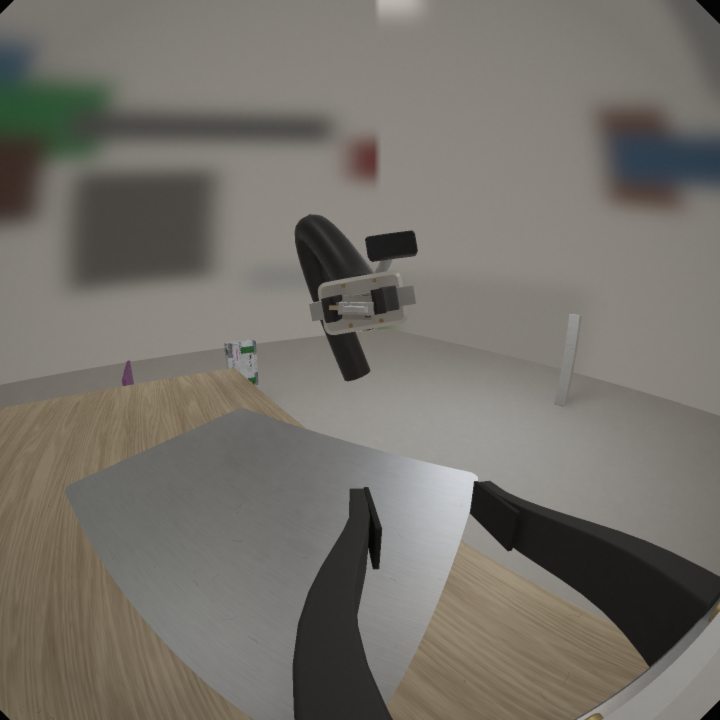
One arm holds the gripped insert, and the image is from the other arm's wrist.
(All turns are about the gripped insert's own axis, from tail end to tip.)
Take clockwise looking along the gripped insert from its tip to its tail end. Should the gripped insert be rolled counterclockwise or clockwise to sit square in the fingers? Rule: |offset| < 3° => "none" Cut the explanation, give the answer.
Counterclockwise

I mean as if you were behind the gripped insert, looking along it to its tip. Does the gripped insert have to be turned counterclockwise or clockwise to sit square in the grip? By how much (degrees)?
11° clockwise

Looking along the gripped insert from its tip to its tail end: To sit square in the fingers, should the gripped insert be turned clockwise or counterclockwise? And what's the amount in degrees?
11° counterclockwise

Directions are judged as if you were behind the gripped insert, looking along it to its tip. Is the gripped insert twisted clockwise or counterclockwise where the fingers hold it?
Counterclockwise
